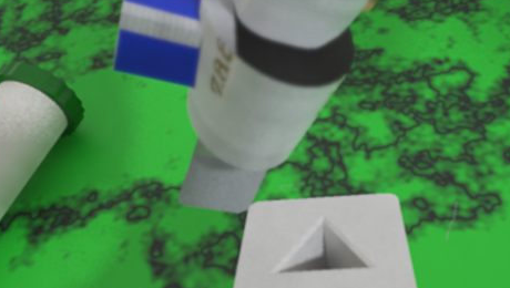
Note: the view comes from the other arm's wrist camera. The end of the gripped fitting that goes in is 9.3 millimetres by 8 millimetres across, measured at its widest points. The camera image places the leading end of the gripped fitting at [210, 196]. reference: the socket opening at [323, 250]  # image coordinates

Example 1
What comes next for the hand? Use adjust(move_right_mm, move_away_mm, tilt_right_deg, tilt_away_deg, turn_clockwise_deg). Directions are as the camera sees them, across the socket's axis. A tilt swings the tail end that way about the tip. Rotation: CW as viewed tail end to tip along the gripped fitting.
adjust(13.2, -9.5, -24, 18, 10)
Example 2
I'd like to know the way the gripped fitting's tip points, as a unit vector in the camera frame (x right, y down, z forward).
[-0.37, 0.64, 0.67]
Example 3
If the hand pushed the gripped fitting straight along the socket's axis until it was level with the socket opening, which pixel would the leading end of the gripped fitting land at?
[217, 223]
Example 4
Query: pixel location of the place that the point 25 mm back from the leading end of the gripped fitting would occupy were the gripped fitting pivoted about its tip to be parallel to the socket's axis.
[167, 9]
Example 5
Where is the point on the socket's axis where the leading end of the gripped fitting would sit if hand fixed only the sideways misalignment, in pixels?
[320, 221]
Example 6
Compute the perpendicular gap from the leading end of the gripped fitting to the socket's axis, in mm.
16.3 mm
